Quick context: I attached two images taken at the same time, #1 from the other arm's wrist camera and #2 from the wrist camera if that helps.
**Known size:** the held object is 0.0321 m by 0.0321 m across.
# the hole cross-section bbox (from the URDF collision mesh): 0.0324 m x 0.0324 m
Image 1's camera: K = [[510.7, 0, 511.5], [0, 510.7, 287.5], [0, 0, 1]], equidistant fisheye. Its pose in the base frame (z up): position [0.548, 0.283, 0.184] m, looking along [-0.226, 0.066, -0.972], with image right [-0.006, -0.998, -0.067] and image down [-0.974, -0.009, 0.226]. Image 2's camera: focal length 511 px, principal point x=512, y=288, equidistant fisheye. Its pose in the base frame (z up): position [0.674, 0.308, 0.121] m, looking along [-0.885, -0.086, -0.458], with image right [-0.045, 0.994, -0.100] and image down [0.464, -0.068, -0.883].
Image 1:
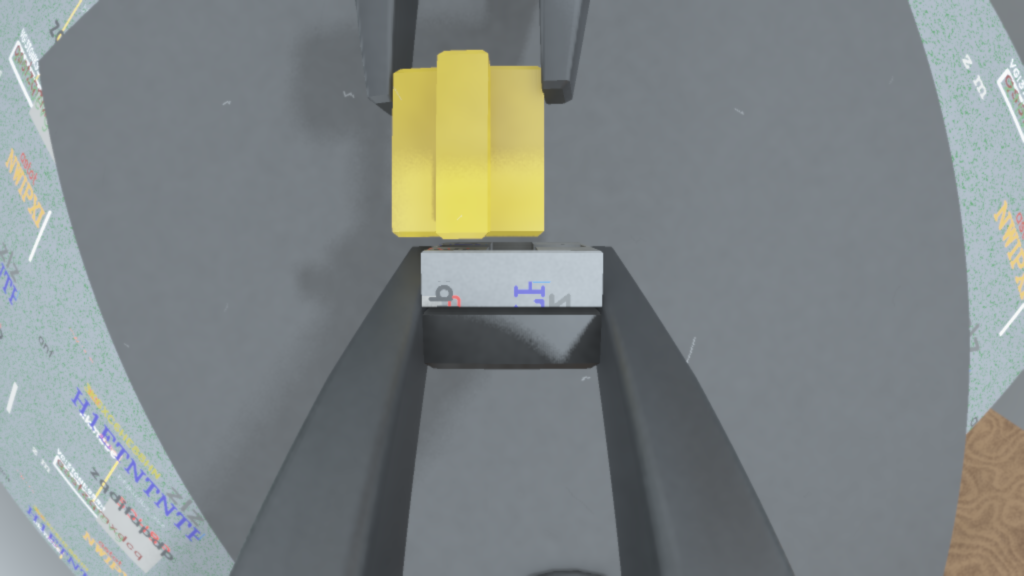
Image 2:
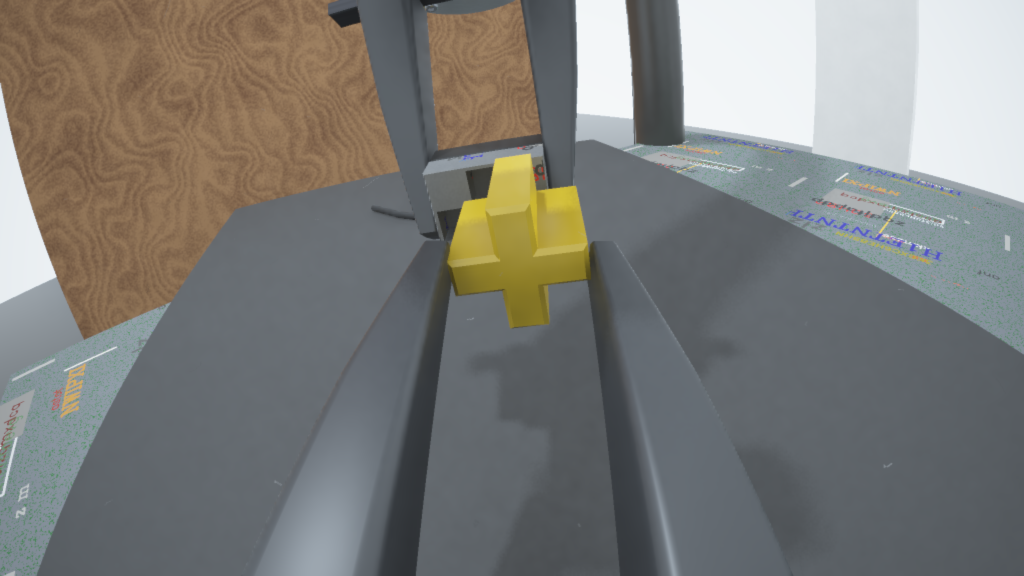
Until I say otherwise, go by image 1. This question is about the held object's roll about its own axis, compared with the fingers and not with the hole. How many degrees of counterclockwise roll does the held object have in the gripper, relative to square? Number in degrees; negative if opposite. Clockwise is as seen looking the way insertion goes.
9
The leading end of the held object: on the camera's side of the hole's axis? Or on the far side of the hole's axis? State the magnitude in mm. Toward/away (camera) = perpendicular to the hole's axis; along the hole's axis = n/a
camera's side, 3 mm
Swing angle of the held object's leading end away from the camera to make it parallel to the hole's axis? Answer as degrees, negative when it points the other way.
0
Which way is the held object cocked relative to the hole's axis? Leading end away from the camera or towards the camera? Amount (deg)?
0°
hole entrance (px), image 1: x=512, y=245
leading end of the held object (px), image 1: x=469, y=235
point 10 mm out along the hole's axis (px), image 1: x=512, y=201
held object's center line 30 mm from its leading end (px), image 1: x=469, y=100
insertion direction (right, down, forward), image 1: [0.00, 0.99, 0.14]
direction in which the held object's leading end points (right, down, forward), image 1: [0.00, 0.99, 0.14]
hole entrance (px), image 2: x=493, y=219
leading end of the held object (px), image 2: x=522, y=207
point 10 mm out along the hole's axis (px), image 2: x=490, y=234
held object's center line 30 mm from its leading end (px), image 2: x=519, y=258
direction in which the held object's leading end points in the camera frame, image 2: [0.04, -0.54, 0.84]
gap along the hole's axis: 2 mm
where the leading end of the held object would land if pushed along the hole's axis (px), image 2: x=522, y=203
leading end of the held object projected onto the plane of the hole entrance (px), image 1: x=469, y=246
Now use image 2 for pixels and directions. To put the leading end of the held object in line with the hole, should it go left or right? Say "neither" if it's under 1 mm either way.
left
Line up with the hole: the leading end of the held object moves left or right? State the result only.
left
